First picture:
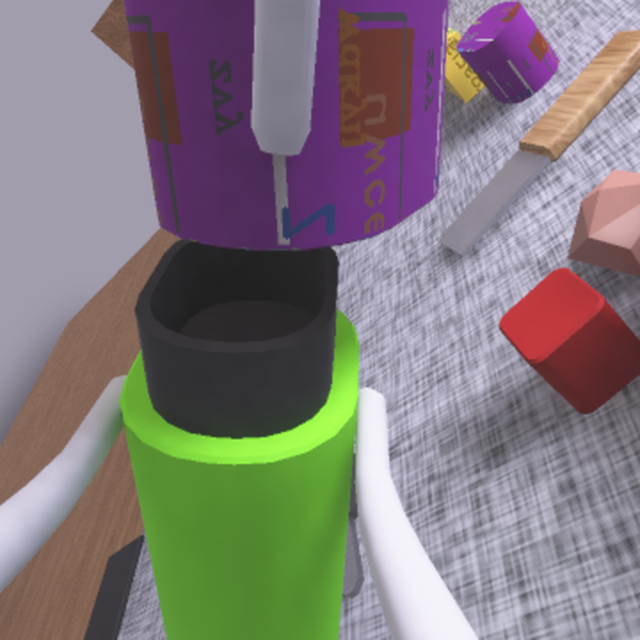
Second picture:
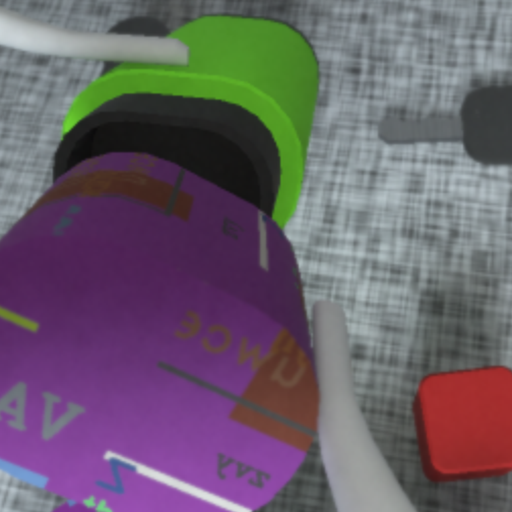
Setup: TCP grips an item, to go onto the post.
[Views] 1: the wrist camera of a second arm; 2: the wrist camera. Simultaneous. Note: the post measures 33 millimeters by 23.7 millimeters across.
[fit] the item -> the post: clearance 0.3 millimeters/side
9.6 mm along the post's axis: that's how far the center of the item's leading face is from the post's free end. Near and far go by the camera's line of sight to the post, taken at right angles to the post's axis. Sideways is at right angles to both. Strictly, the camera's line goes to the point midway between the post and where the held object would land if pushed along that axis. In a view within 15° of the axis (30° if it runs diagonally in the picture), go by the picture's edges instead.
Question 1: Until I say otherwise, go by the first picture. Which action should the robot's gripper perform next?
Swing the item's rear end 3.0° to the right and 7.1° toward the viewer, pivoting on its leading end. Turn it 25.2° anticlockwise, as seen from its rear end. Move the item 7.8 mm to the left and 1.9 mm toward the viewer. Then guide it straight on.
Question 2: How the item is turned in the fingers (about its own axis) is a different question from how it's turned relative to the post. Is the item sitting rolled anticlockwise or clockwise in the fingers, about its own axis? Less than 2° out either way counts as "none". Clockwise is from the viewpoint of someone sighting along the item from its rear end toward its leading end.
Clockwise
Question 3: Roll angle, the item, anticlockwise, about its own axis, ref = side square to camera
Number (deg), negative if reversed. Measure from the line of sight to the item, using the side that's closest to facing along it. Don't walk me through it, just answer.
-30.5
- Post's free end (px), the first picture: (245, 278)
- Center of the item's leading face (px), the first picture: (306, 201)
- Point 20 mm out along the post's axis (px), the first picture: (237, 116)
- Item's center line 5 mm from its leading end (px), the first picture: (304, 159)
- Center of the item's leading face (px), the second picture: (167, 269)
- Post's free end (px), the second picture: (162, 193)
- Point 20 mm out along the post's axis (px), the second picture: (124, 249)
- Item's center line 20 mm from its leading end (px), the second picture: (147, 337)
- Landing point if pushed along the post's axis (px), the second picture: (181, 241)
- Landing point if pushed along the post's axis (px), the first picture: (305, 271)
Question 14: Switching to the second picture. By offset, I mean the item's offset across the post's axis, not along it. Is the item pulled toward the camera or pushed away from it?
pushed
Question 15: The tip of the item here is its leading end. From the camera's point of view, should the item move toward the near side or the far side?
Toward the near side.
